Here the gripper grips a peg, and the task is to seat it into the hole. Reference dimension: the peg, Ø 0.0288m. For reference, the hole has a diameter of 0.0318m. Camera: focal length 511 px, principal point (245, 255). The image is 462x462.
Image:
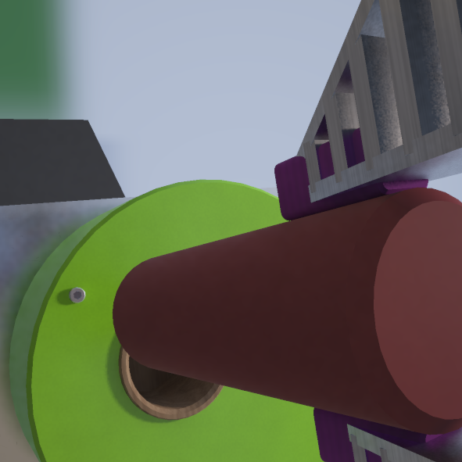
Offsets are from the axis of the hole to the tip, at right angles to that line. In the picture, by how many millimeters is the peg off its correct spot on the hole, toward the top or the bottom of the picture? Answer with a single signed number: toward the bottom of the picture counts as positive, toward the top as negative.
-11.8 mm
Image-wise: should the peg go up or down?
Down
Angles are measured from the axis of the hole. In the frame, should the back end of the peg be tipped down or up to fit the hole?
down
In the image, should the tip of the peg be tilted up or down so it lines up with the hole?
up
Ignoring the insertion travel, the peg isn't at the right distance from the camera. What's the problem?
It's too close to the camera.
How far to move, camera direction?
18.3 mm away from the camera.
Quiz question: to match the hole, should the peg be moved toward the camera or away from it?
Away from it
